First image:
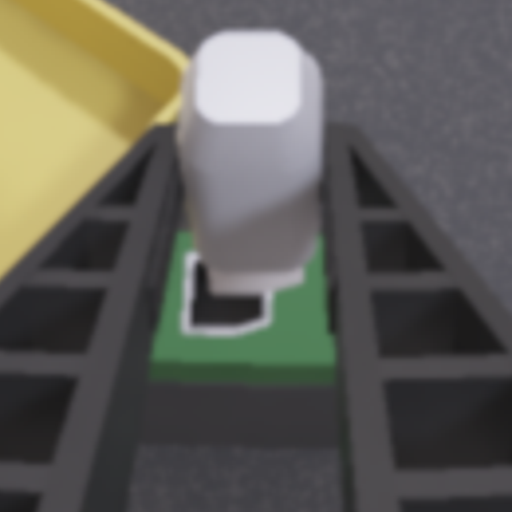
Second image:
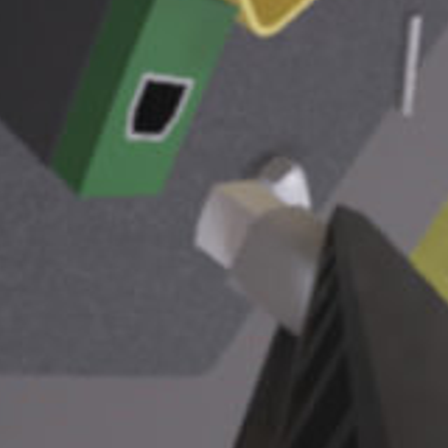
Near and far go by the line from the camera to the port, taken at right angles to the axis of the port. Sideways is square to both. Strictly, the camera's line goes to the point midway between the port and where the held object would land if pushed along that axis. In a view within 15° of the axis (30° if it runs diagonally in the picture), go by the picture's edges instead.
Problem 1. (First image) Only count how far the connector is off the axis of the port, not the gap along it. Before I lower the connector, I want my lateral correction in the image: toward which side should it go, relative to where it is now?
The left.
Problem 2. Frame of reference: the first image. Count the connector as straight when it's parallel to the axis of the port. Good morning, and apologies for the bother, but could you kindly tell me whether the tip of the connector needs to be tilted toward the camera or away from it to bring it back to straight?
Away
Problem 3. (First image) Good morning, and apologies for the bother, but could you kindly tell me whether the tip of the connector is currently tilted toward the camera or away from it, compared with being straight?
Toward
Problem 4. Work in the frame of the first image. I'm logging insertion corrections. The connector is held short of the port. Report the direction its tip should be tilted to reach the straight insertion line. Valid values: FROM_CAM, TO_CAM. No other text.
FROM_CAM
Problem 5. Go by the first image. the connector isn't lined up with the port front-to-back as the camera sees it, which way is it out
forward, toward the camera
